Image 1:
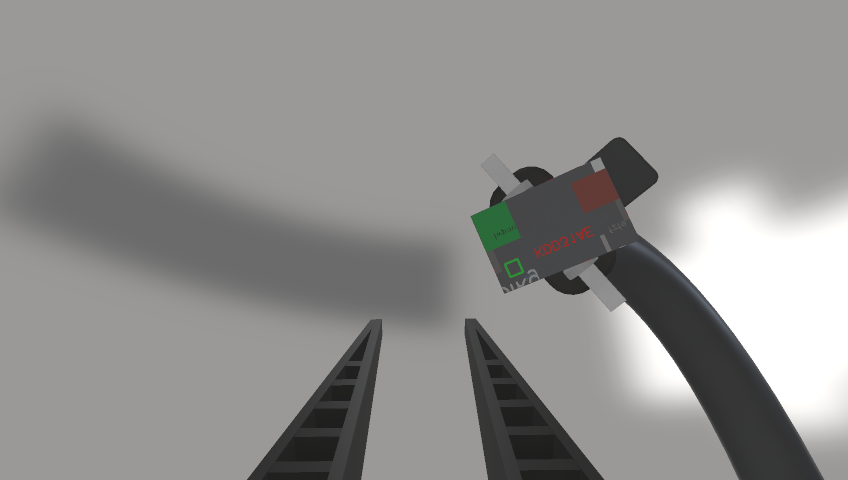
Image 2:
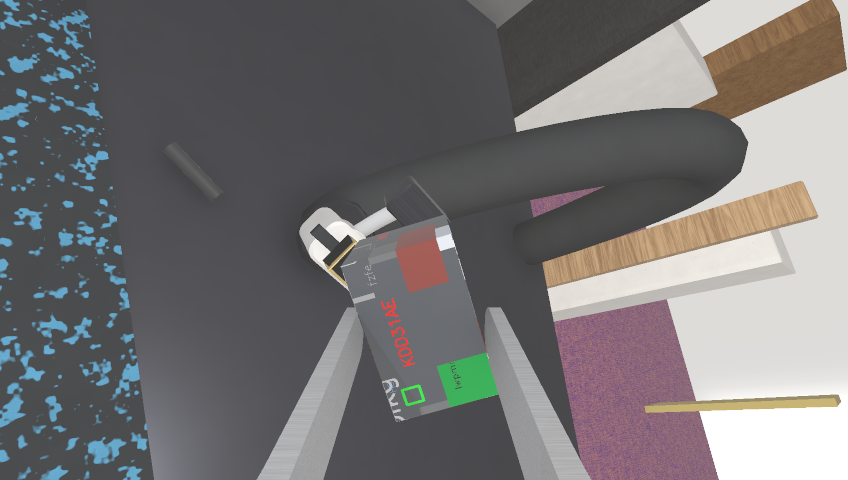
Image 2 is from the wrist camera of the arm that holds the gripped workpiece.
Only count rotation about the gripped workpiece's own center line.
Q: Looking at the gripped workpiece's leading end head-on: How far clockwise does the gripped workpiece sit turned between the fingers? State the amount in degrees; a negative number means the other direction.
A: 17.0

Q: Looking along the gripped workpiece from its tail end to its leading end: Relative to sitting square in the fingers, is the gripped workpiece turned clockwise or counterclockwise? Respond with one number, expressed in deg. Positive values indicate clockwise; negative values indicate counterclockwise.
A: -17.0

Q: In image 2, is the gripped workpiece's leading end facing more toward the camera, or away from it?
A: Away

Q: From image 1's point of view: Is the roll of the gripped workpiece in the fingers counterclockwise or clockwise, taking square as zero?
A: Clockwise
